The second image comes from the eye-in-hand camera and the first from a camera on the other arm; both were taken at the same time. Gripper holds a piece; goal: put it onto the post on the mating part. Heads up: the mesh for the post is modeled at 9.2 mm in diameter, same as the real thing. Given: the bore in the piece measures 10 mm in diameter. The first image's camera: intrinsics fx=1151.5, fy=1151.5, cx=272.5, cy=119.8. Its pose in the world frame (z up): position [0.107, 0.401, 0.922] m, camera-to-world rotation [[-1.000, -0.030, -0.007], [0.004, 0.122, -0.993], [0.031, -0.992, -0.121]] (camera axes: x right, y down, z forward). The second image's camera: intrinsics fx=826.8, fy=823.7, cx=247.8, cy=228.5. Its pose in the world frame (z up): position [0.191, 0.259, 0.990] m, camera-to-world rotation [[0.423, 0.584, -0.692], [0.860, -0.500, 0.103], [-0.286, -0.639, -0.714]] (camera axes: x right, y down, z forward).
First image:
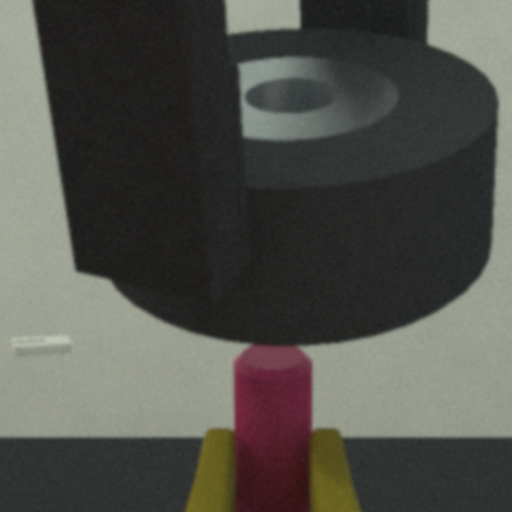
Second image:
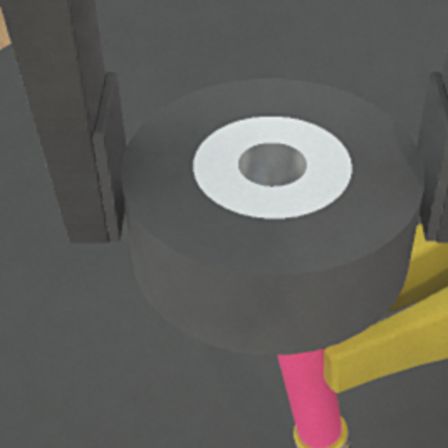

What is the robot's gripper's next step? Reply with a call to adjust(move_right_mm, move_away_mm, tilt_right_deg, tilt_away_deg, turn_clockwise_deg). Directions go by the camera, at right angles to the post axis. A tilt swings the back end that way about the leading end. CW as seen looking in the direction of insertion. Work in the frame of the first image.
adjust(-2.5, -0.8, 2, 10, 0)
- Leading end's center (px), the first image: [295, 238]
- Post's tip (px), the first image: [273, 355]
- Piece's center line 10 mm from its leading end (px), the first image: [292, 158]
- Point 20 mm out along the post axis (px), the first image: [273, 188]
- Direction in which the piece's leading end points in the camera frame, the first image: [0.04, 0.92, 0.40]
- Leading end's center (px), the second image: [270, 248]
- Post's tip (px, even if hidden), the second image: [293, 309]
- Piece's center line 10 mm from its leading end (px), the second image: [271, 202]
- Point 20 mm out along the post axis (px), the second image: [276, 230]
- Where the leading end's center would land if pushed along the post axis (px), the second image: [282, 301]
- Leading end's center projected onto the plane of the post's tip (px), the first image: [294, 352]
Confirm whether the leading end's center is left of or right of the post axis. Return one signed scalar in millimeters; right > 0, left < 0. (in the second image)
-1.5
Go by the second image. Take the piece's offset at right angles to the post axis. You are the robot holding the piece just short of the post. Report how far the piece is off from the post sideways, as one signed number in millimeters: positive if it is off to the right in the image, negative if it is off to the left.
-1.5 mm
